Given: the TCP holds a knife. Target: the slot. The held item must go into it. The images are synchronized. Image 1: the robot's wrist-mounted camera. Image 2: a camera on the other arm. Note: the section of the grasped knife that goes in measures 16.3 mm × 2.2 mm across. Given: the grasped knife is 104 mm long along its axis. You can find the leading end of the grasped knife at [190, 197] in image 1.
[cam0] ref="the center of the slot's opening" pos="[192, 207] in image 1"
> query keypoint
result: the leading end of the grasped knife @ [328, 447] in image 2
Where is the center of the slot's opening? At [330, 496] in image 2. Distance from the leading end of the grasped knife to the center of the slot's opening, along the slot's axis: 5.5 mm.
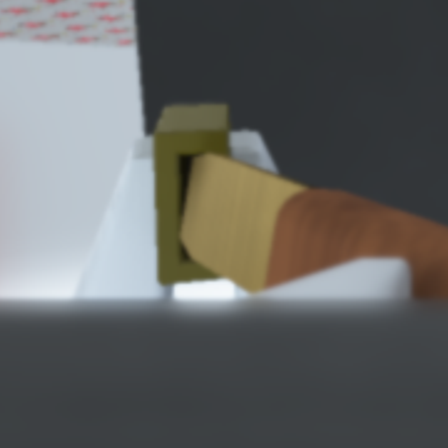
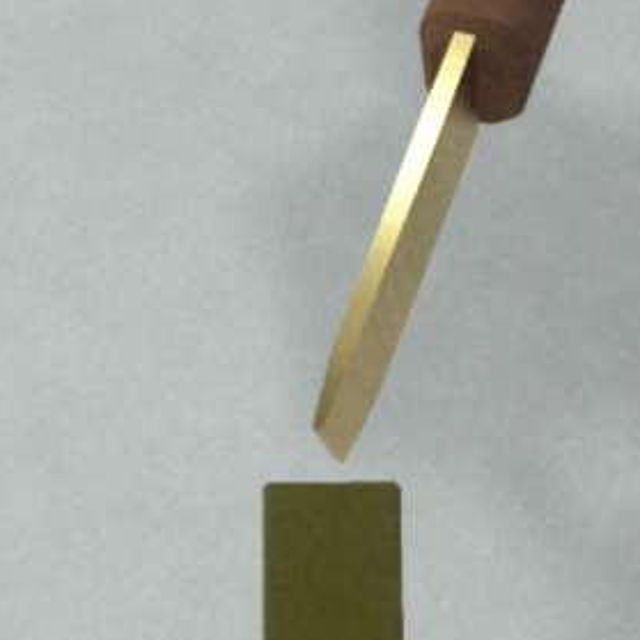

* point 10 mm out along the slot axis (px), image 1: [190, 223]
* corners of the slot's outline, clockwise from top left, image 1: [179, 155], [203, 154], [206, 258], [182, 261]
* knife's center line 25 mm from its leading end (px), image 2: [409, 235]
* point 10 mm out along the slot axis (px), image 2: [329, 398]
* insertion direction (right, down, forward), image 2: [0.01, 0.99, -0.10]
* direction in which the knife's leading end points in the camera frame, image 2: [-0.35, 0.93, -0.14]
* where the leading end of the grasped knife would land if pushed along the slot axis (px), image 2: [329, 499]
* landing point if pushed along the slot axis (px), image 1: [191, 189]
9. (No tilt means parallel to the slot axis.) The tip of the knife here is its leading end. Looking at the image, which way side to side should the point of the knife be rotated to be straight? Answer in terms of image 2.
Right
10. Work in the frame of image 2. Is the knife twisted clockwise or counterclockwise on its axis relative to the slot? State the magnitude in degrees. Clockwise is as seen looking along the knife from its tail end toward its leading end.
12° clockwise
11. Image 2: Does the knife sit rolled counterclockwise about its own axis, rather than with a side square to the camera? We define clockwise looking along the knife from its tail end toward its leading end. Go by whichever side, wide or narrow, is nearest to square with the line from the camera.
no
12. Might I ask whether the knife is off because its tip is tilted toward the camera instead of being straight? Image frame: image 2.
Yes
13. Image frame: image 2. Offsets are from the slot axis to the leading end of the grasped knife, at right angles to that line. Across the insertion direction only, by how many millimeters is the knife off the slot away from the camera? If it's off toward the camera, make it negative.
+3.1 mm
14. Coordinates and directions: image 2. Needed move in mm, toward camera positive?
3.1 mm
